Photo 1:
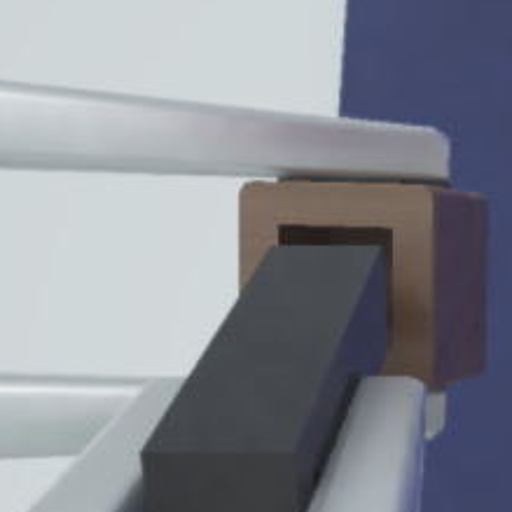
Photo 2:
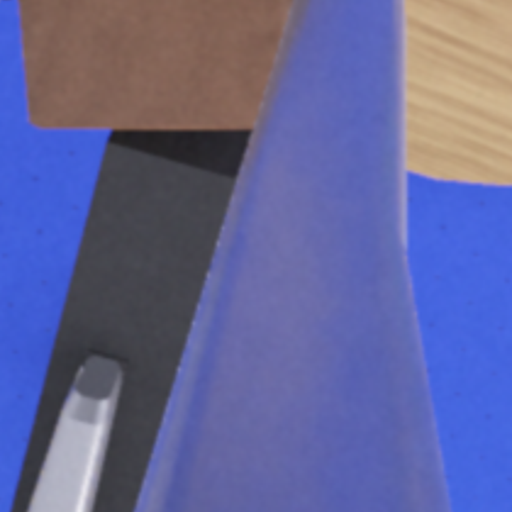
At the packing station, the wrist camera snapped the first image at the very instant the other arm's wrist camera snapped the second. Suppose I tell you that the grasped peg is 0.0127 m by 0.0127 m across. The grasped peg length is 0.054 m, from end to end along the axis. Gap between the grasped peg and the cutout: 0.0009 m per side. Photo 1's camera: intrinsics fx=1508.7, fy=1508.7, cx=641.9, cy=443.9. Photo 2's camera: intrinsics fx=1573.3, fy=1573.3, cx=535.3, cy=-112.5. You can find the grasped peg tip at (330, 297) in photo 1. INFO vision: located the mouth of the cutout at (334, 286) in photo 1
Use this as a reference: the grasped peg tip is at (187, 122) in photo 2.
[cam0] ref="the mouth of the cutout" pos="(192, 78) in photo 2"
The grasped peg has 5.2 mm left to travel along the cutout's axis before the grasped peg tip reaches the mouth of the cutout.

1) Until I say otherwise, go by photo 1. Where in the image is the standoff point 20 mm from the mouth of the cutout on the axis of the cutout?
(268, 290)

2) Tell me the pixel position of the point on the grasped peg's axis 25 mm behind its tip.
(289, 383)

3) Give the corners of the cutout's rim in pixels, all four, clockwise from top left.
(277, 224), (393, 227), (392, 349), (277, 344)

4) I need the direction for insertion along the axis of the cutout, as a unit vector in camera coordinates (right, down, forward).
[0.16, -0.12, 0.98]

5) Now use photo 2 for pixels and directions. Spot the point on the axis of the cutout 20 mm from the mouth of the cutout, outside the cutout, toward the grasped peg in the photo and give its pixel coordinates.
(203, 266)

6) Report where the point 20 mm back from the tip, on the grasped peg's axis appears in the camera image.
(143, 276)

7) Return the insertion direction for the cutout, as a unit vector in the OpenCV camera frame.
[0.00, -0.97, -0.26]

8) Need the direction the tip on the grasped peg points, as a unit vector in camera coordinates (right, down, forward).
[0.32, -0.85, -0.41]

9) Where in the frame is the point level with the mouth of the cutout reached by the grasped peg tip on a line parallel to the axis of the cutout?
(184, 73)

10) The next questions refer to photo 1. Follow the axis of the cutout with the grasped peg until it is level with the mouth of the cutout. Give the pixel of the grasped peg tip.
(346, 296)

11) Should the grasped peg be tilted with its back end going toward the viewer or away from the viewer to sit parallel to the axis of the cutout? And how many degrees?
9° away

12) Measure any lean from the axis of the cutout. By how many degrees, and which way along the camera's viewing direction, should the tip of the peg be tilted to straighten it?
9° toward the camera

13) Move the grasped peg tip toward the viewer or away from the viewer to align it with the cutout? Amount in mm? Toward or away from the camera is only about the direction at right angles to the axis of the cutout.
1.3 mm away

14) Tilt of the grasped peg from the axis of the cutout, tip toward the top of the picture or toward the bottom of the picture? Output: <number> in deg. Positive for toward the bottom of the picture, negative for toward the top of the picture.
-20

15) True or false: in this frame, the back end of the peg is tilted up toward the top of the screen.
False

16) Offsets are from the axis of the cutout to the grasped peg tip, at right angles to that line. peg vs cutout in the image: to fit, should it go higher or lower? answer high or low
high

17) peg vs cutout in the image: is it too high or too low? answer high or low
low

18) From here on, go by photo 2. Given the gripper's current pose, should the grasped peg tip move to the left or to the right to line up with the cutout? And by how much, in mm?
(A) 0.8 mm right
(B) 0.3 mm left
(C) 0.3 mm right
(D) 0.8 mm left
A

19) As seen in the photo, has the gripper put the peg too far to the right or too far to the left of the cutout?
It has put it too far to the left.

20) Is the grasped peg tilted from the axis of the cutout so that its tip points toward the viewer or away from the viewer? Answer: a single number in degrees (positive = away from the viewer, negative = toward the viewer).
-15

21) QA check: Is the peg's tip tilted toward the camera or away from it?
The tip is tilted 15° toward the camera.

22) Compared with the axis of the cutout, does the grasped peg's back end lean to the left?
yes
